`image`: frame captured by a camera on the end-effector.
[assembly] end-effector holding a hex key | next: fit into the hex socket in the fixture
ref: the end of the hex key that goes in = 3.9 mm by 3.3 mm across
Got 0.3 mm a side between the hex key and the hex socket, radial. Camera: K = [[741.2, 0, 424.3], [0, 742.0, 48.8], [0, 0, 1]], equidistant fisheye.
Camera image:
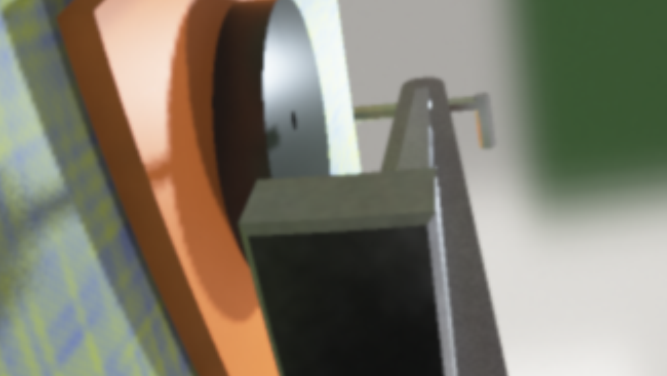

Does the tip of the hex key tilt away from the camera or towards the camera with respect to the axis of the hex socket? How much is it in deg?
8.9° away

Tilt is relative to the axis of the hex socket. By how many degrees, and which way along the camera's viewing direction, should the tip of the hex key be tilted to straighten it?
8.9° toward the camera

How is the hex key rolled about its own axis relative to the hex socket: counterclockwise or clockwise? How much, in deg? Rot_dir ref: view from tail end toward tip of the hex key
Can't tell exactly from this view: probably between 22.0° clockwise and 36.0° counterclockwise. I'd look again from closer, or from another side.

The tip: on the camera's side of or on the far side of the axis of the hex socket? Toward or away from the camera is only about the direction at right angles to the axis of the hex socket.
far side

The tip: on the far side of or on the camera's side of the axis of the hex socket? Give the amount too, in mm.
10 mm to the far side
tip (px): (354, 114)
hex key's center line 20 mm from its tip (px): (437, 107)

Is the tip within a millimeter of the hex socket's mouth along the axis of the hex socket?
no
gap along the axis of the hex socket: 12 mm
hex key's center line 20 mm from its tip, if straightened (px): (438, 105)
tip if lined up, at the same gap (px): (348, 115)
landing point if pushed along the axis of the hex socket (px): (303, 119)
